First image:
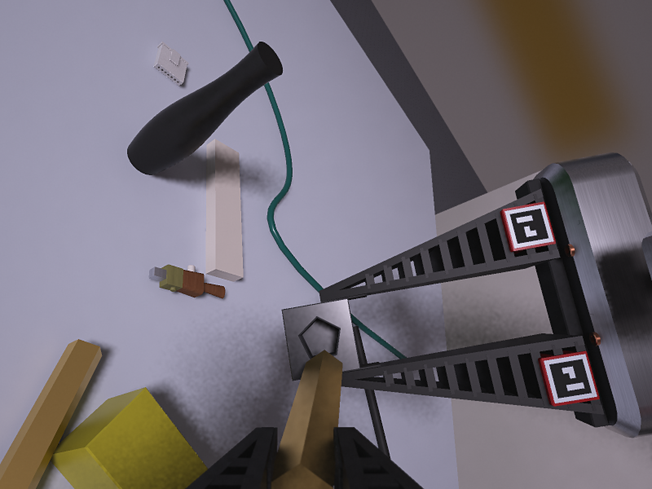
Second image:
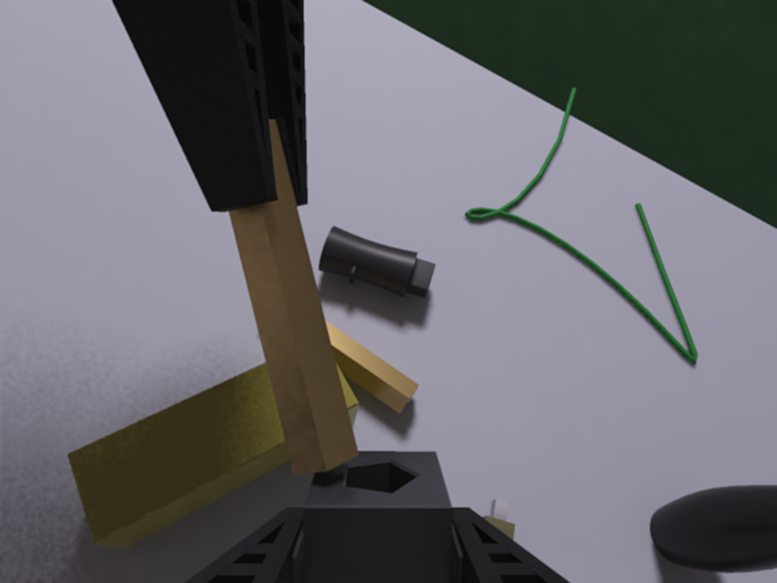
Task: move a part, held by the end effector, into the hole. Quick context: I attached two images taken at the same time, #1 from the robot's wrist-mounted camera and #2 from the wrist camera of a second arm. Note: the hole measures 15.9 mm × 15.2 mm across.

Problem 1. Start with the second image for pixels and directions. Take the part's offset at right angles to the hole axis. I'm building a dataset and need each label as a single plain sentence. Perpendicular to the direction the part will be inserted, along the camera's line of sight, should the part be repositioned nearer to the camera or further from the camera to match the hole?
It should be repositioned nearer to the camera.
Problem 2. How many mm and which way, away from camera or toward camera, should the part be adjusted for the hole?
1 mm toward the camera.
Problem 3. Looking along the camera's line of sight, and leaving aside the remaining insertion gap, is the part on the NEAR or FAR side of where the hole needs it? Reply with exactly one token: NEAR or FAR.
FAR
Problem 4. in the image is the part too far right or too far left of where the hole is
too far left
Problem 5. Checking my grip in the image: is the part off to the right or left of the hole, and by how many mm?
Left, 11 mm
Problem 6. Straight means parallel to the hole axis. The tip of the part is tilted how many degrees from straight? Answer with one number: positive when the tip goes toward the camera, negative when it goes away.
+7°
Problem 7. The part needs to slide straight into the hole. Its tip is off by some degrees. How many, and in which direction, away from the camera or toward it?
7 degrees, toward the camera.
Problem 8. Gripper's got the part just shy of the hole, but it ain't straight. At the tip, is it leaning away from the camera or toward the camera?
Toward
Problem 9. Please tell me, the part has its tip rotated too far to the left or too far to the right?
Too far to the right.
